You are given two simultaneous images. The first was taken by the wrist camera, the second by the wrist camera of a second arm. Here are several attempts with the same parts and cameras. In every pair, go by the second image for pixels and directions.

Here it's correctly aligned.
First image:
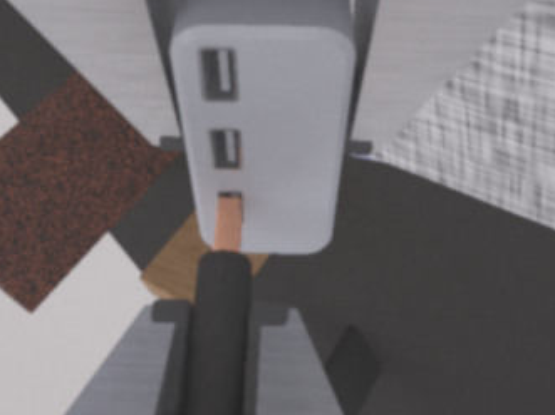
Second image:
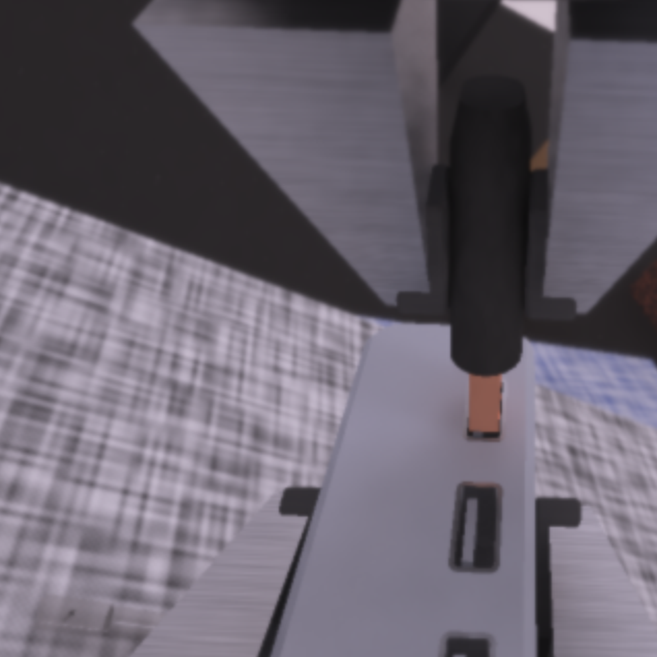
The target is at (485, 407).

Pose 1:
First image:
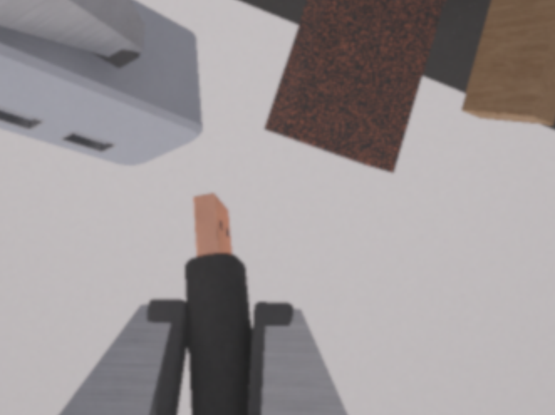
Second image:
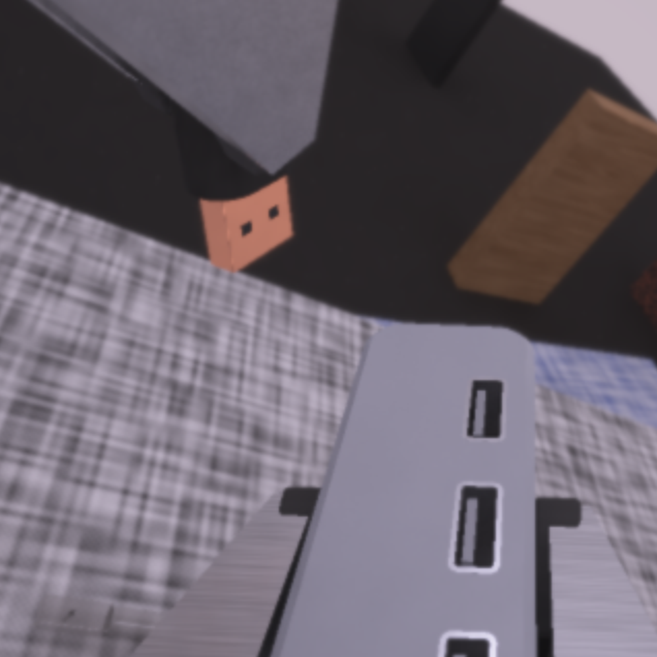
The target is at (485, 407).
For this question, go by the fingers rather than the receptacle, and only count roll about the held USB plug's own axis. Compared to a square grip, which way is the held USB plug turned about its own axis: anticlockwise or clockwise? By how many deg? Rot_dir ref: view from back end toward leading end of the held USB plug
10.1° anticlockwise

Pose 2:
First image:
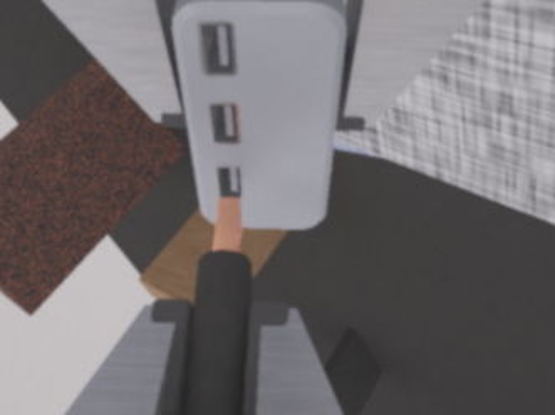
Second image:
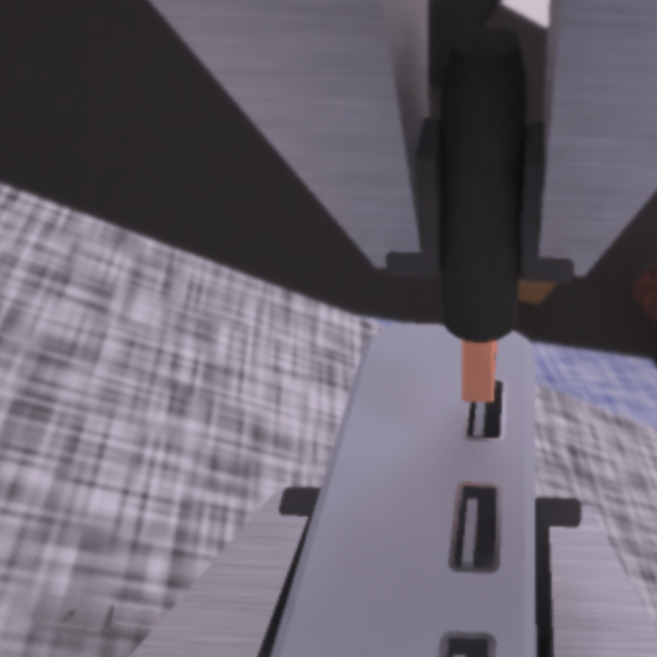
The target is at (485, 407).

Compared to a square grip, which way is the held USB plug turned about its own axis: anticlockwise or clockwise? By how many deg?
0.0°
